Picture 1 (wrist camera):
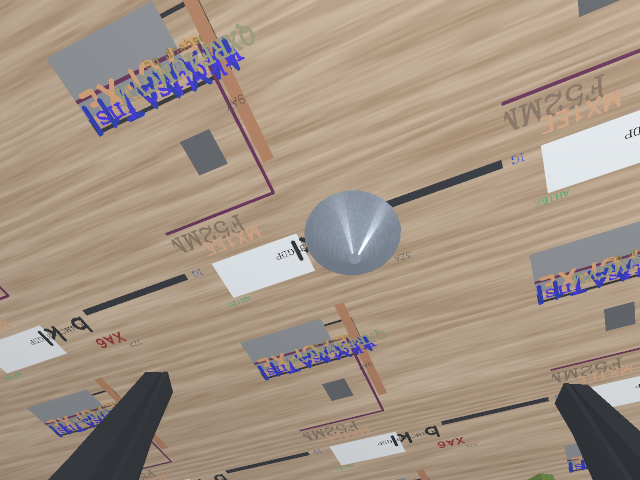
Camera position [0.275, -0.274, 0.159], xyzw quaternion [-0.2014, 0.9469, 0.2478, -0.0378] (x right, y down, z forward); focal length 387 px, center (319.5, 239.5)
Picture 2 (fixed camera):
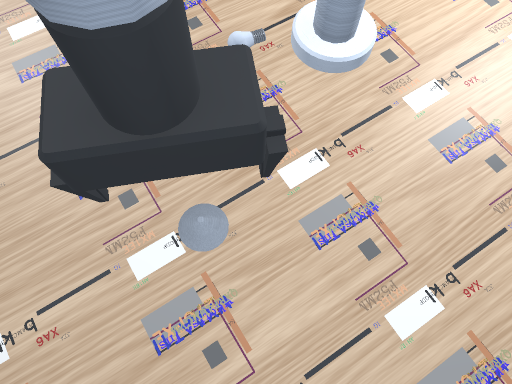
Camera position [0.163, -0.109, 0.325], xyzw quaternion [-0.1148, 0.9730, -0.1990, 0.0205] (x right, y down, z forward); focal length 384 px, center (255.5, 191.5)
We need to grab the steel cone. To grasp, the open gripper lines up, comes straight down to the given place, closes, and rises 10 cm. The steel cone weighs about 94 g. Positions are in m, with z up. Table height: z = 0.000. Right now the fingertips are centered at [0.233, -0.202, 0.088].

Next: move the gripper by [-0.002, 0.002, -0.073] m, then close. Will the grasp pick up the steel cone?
No

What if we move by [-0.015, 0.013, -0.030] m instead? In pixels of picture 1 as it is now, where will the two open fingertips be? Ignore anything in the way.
[234, 349] and [523, 357]

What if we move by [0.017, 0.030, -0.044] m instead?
[151, 325] and [411, 332]

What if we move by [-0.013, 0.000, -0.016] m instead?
[231, 353] and [566, 362]

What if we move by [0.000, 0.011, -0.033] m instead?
[198, 325] and [488, 332]

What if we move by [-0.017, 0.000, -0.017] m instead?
[243, 354] and [574, 363]

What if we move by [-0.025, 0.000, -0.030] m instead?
[273, 333] and [573, 341]

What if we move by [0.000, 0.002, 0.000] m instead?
[169, 385] and [554, 396]

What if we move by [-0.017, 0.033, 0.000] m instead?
[201, 464] and [531, 475]
